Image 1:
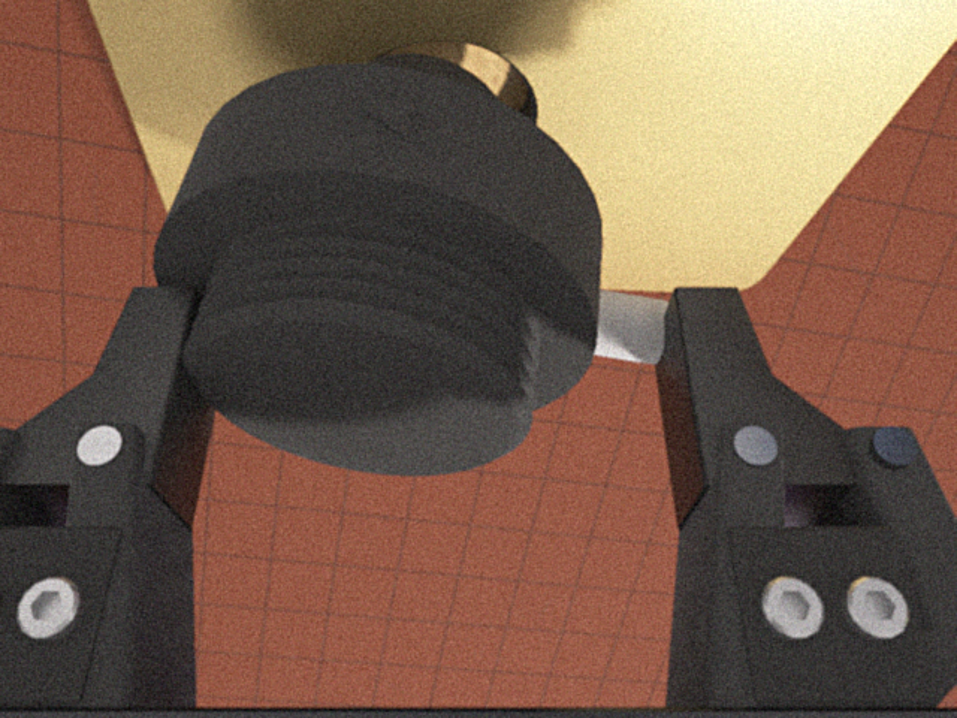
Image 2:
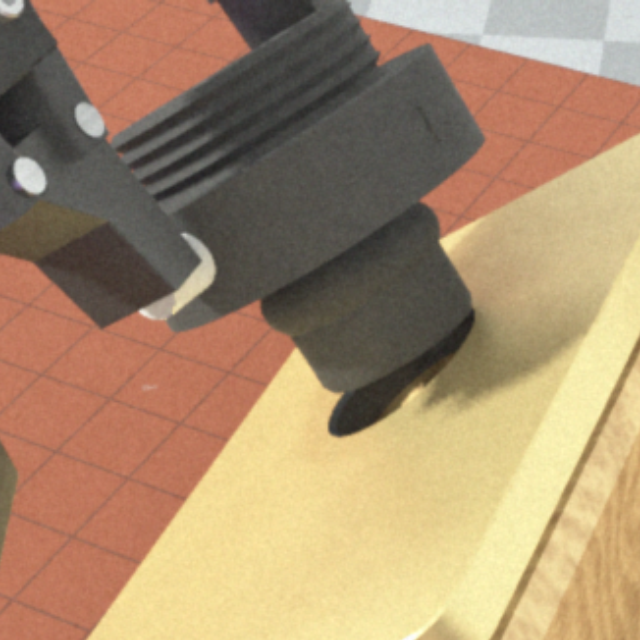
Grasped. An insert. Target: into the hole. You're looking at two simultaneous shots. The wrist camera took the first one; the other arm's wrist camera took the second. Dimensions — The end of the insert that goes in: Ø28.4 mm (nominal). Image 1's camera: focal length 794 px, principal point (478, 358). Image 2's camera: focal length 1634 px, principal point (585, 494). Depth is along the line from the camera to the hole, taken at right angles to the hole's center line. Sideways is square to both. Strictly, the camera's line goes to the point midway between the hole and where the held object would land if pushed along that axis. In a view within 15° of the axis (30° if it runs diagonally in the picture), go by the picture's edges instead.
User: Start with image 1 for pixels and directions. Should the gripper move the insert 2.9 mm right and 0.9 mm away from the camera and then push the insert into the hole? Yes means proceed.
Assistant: No. Swing the insert's tail end 9.1° right and 4.0° away from the camera, pivoting on its tip. Then make that move, and slide it straight in.
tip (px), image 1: (423, 125)
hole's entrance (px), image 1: (441, 118)
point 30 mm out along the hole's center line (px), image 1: (443, 277)
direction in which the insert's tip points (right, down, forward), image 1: [0.13, -0.85, 0.51]
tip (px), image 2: (400, 346)
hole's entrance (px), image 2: (400, 369)
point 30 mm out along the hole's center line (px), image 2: (276, 229)
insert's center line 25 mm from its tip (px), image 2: (316, 213)
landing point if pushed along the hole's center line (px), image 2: (410, 357)
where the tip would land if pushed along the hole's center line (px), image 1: (423, 114)
